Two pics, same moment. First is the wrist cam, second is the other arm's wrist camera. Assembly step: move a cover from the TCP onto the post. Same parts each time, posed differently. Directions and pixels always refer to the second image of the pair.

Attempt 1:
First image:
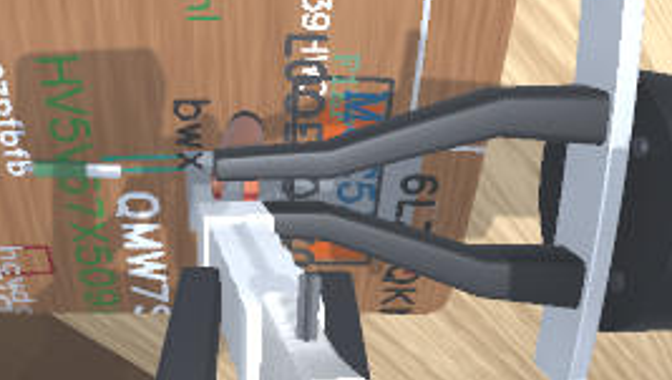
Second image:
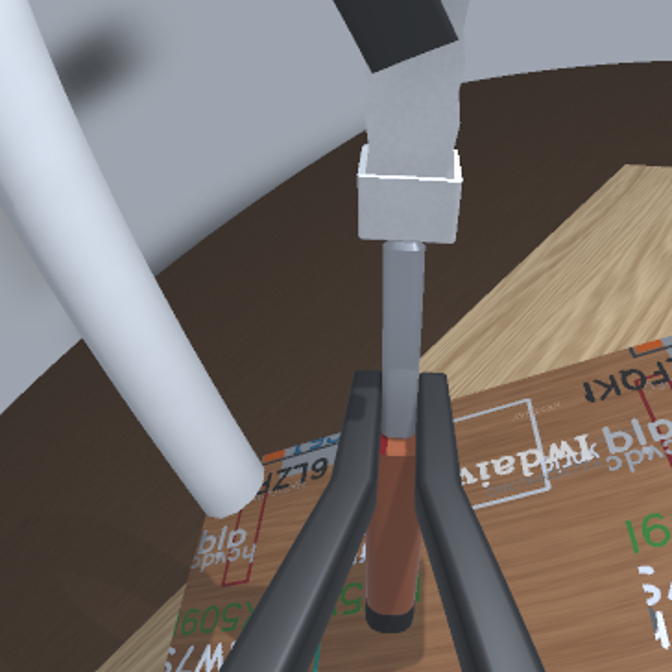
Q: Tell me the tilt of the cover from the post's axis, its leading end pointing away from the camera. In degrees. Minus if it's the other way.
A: 11
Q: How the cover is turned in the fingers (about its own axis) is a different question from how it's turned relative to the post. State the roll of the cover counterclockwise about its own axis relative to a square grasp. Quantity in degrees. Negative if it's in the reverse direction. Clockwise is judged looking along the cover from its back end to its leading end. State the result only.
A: 0
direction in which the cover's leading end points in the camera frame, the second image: [0.02, 0.59, 0.80]

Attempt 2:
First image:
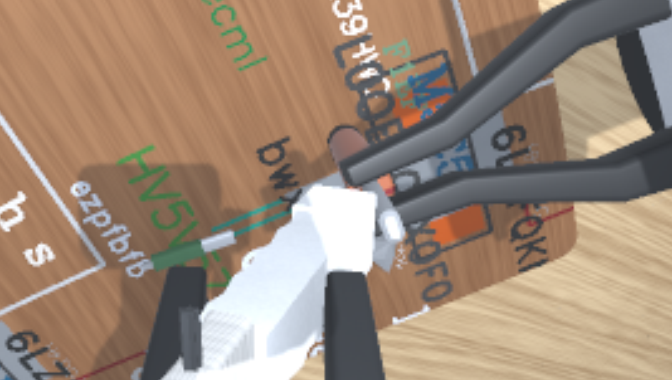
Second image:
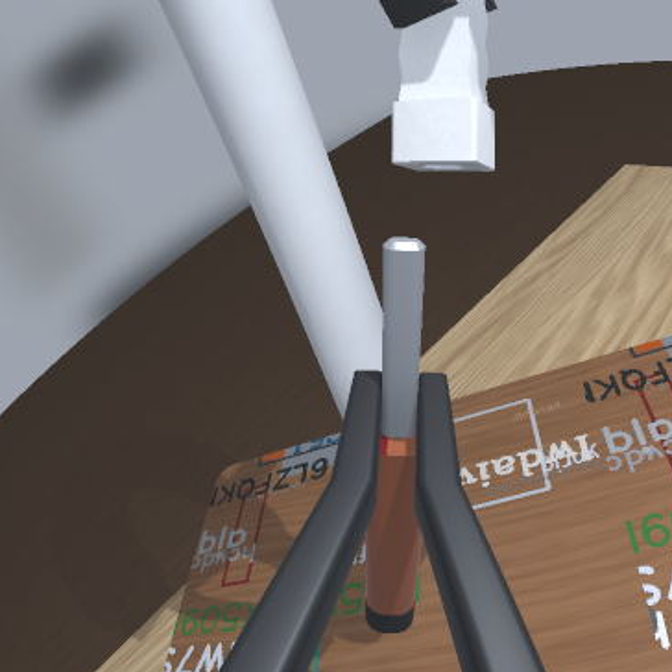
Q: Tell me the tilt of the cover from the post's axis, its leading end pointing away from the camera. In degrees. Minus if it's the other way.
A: -21
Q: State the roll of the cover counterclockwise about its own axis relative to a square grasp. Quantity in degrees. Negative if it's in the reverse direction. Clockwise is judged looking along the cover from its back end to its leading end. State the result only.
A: 2
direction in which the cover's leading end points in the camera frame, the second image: [-0.01, 0.93, 0.36]

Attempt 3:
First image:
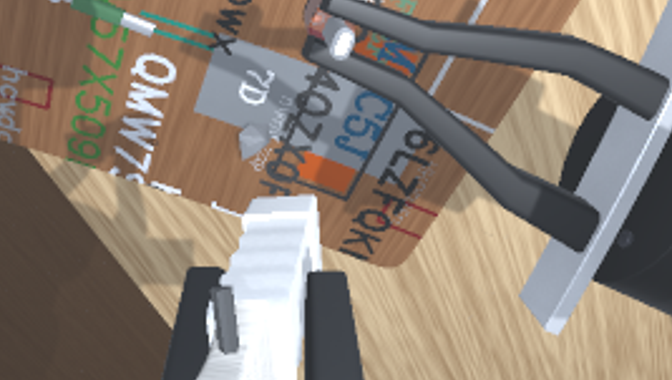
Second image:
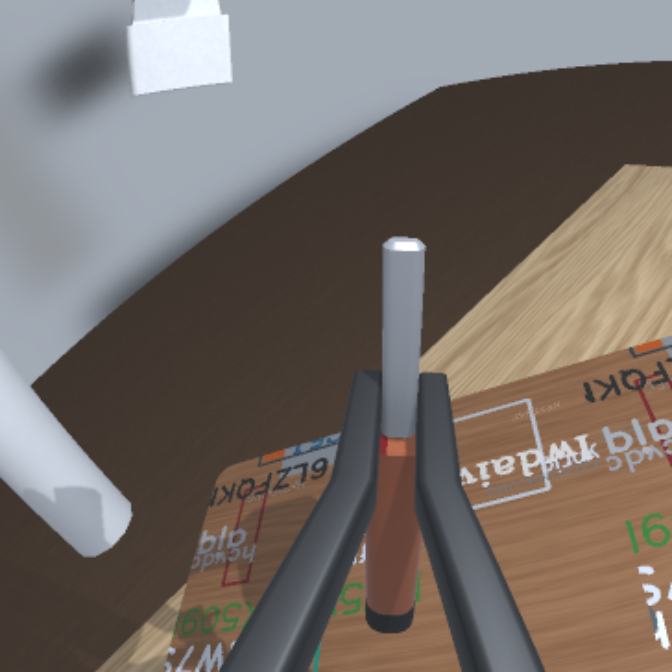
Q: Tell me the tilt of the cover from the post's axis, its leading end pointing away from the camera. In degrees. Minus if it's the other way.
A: -5
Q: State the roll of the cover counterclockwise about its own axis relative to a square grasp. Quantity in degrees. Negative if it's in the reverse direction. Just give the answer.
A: 7
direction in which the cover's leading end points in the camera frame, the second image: [0.02, 0.79, 0.61]

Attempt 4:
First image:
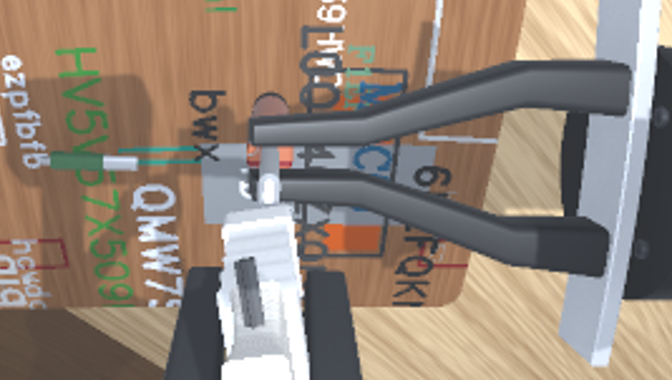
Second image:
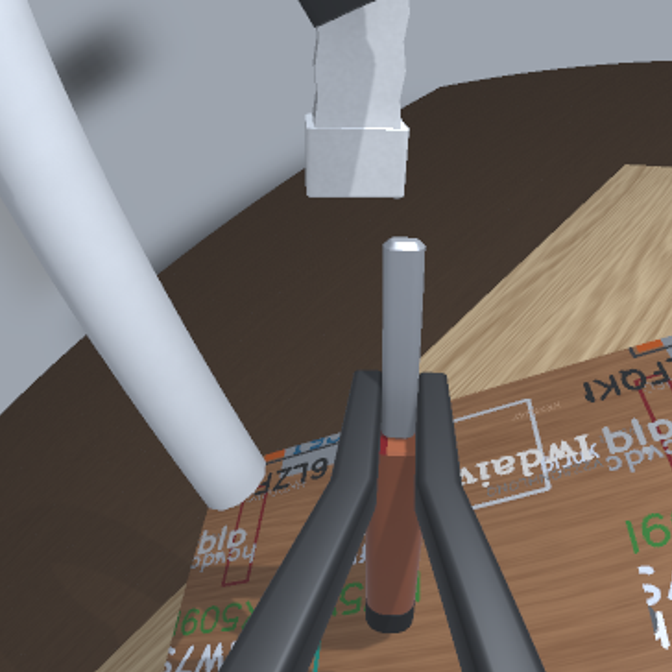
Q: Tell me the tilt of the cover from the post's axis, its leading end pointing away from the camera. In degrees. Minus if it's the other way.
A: 1
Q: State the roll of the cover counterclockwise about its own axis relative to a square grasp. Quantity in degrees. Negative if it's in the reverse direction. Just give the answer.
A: 10
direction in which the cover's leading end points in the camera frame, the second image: [-0.03, 0.72, 0.69]

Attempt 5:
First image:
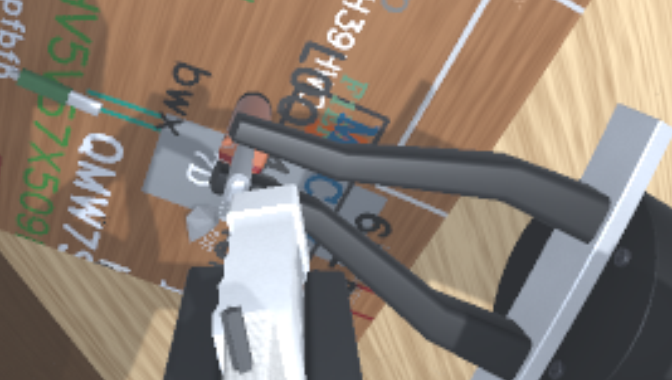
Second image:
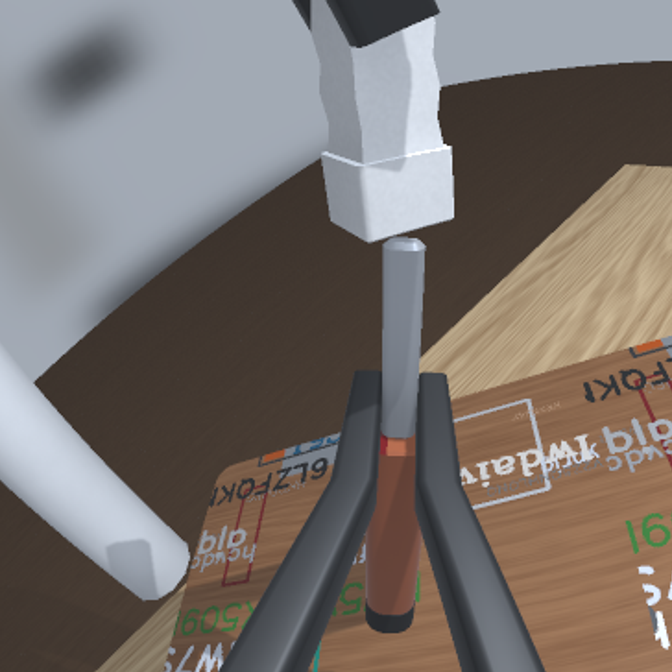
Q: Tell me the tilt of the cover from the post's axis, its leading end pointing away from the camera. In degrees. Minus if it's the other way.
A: 1
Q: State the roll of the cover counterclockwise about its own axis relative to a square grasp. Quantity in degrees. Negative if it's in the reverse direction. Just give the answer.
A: 12
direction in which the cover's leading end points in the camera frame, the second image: [0.11, 0.73, 0.68]

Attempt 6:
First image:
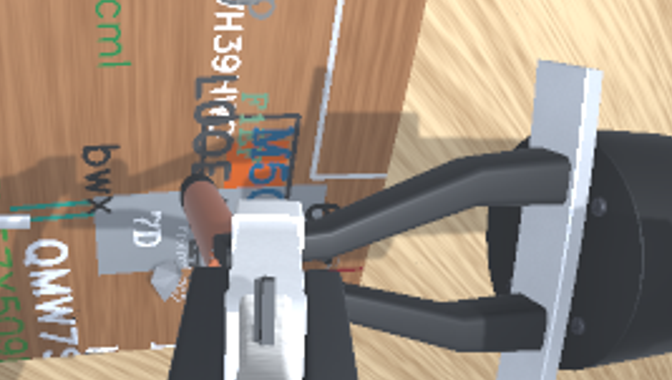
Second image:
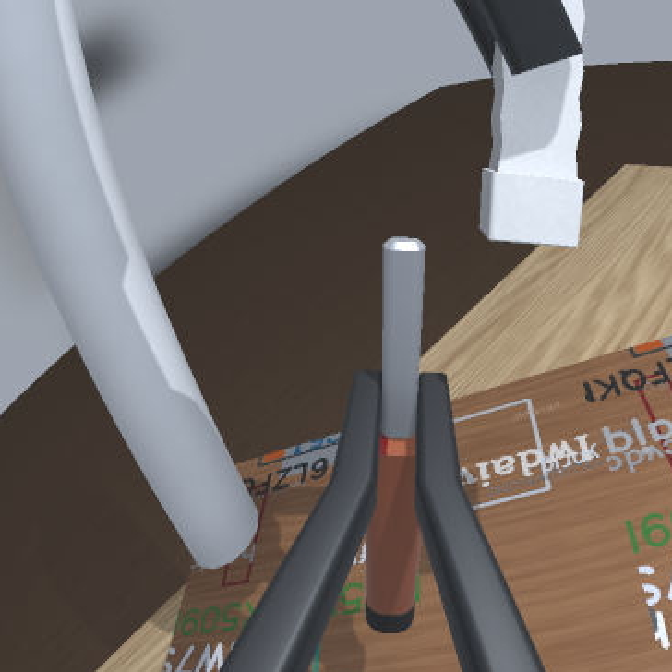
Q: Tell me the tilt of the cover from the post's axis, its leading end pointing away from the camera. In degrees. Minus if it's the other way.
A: -12
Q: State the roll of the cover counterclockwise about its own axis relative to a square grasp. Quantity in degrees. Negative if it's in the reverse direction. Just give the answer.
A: 0
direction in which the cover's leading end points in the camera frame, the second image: [0.00, 0.86, 0.51]
